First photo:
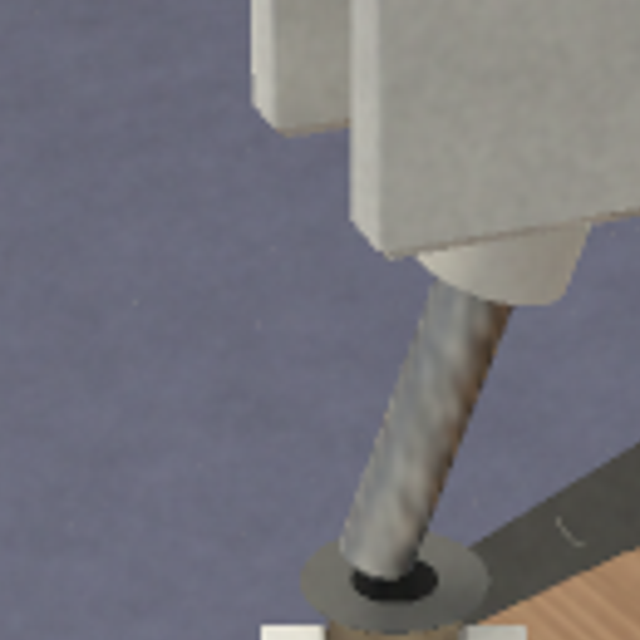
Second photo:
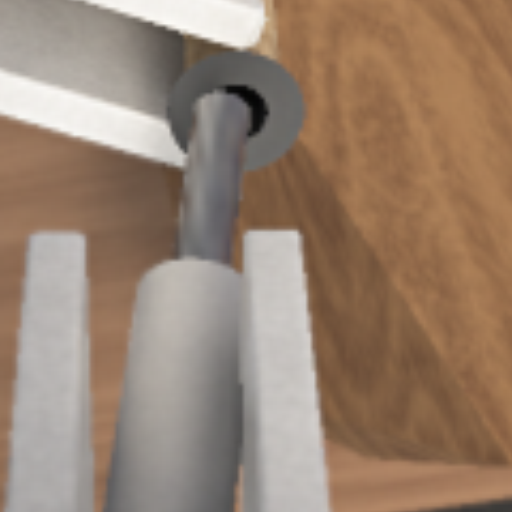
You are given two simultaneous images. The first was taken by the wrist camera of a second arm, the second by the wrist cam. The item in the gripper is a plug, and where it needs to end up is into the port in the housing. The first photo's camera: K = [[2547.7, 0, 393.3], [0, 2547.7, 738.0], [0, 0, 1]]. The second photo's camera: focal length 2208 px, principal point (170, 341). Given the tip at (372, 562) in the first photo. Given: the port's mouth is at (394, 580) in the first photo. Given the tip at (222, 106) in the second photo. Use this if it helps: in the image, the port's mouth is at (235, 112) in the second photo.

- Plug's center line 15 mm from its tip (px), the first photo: (466, 313)
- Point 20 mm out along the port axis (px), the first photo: (396, 228)
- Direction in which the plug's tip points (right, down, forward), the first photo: [-0.30, 0.75, 0.59]
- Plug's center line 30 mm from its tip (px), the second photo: (177, 445)
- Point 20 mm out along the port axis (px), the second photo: (246, 262)
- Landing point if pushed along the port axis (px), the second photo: (221, 92)
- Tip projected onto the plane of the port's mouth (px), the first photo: (372, 596)
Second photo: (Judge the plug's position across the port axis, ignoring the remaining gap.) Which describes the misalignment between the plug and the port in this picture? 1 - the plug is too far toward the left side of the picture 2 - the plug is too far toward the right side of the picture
1
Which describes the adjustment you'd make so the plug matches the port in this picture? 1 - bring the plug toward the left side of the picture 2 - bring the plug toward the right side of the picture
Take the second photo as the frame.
2
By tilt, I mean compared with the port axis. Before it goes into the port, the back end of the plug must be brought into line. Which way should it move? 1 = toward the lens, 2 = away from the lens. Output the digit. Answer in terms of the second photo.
1
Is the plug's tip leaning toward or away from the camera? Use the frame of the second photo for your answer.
It's leaning toward the camera.
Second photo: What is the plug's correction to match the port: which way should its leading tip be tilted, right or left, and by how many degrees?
Left, 8 degrees
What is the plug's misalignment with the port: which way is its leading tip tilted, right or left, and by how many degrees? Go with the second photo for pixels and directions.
Right, 8 degrees
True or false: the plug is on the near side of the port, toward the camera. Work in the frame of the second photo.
True
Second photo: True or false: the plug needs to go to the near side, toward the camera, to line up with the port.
False
